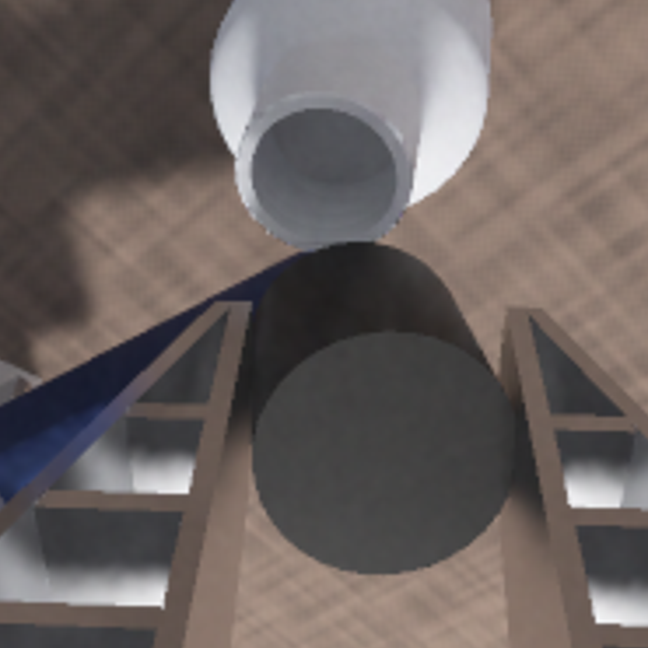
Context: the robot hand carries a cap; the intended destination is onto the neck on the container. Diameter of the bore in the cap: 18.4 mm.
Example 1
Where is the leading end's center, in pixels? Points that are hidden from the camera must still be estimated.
(356, 344)

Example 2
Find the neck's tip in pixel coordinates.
(323, 177)

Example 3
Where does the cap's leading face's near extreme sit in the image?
(375, 242)

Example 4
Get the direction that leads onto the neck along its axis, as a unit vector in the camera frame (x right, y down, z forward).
[0.15, -0.62, 0.77]

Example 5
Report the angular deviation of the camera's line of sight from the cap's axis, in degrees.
20.5°

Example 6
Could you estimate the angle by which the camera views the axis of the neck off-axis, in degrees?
28.7°

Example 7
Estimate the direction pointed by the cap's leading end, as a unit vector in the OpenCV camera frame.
[-0.04, -0.39, 0.92]

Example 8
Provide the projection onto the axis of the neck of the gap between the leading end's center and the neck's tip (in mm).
5 mm

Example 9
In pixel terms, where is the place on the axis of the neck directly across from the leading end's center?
(315, 205)

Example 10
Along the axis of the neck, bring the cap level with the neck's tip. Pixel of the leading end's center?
(361, 313)

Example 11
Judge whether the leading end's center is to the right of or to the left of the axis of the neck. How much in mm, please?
right, 7 mm

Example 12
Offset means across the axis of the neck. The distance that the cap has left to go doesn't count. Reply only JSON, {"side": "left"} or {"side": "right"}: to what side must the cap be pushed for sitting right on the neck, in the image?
{"side": "left"}

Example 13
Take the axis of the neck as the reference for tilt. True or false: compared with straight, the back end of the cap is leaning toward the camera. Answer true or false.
true

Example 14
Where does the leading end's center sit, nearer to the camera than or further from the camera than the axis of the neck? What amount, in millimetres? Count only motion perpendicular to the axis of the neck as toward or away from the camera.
further, 14 mm

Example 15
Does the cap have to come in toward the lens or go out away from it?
in
